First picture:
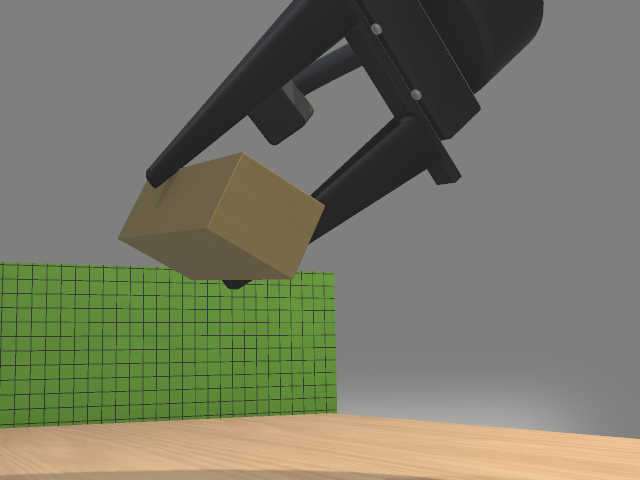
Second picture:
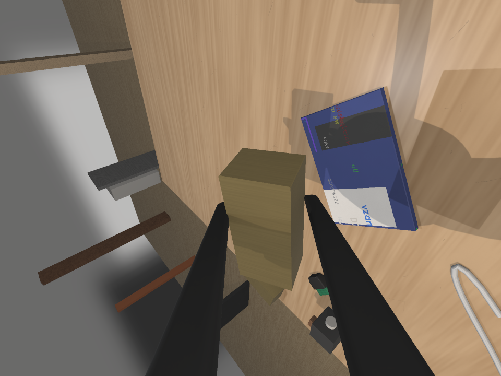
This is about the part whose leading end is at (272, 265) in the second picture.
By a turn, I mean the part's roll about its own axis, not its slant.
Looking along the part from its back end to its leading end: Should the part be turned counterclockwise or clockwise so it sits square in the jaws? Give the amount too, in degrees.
Counterclockwise, 23°
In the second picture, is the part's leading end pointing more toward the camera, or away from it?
Away
